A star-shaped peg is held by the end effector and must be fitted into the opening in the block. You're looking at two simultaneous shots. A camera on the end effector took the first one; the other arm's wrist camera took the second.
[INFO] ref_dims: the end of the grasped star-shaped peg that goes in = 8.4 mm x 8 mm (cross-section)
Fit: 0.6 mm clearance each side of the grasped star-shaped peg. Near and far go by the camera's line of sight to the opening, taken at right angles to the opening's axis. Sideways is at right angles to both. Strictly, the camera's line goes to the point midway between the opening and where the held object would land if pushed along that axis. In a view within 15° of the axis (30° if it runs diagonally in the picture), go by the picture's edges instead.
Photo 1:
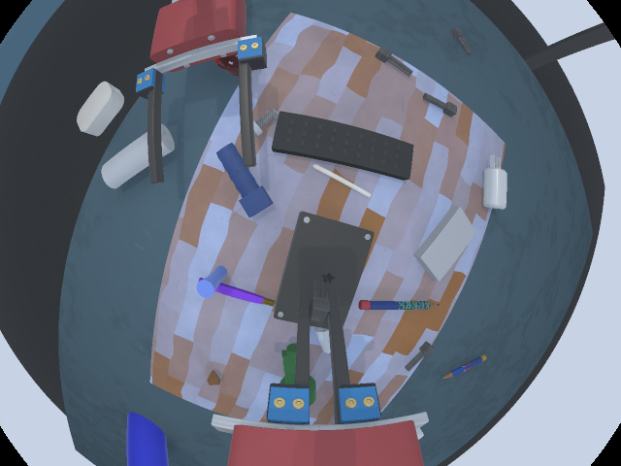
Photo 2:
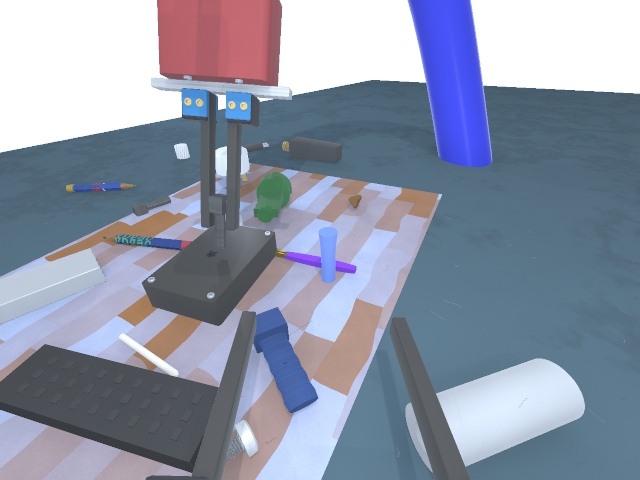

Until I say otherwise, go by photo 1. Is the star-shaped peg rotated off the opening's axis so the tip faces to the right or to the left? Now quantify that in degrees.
right, 11°
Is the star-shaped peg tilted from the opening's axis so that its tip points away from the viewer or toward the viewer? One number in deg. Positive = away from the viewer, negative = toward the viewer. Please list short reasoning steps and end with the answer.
Tip at (318, 281)
30 mm back along its center line: (318, 304)
If it were straight, that would be at (324, 296)
The difference has a component of 5.4 px away from the viewer
At about 1.33 px/mm, that's 5.4 / 1.33 = 4.1 mm
Its tail end leans asin(4.1 / 30) = 8° that way, so its tip points toward the viewer
Answer: -8
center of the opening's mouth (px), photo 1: (328, 278)
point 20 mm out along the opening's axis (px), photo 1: (333, 286)
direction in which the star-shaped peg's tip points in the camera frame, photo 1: [0.02, -0.33, 0.94]
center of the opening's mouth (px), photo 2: (211, 253)
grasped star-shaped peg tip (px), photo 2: (220, 247)
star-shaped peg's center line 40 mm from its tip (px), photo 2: (219, 198)
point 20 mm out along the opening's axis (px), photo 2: (205, 232)
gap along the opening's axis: 6.4 mm
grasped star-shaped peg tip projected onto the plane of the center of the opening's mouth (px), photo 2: (222, 254)
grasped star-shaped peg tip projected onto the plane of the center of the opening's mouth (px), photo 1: (317, 278)
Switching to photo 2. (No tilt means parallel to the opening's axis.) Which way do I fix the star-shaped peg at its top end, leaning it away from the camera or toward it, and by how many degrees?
Toward the camera, 8°
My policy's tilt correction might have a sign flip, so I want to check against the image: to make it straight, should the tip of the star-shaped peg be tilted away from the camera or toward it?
The tip should be tilted away from the camera.
